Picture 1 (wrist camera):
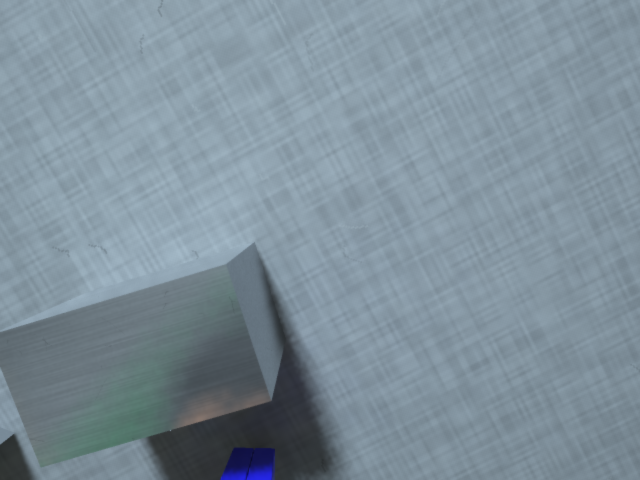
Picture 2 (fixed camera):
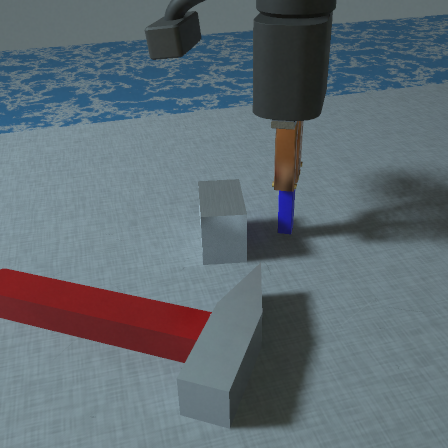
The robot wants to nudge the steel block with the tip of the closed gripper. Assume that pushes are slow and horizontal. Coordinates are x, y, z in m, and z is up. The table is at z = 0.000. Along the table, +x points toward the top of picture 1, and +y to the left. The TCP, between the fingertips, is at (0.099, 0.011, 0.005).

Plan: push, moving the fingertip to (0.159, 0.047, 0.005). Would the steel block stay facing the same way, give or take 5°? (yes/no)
no

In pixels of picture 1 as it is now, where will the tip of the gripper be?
(138, 292)

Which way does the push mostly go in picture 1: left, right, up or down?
up

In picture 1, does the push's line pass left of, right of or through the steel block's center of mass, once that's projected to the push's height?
Left of it

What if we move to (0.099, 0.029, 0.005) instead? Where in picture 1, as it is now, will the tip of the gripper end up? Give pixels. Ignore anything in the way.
(201, 463)
